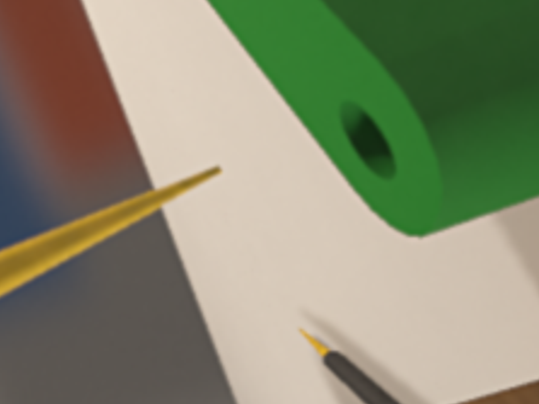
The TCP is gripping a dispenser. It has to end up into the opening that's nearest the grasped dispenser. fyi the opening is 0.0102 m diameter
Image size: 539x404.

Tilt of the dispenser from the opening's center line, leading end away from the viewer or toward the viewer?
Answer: away
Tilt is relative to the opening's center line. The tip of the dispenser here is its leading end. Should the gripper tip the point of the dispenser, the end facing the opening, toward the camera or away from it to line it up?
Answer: Toward the camera
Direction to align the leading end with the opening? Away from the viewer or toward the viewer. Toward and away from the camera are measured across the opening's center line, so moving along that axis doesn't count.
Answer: away
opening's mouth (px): (366,140)
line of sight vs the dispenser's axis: 72°
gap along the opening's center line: 15.8 mm
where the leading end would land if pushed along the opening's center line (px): (357,114)
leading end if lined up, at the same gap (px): (229,193)
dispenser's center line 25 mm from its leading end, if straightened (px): (24,246)
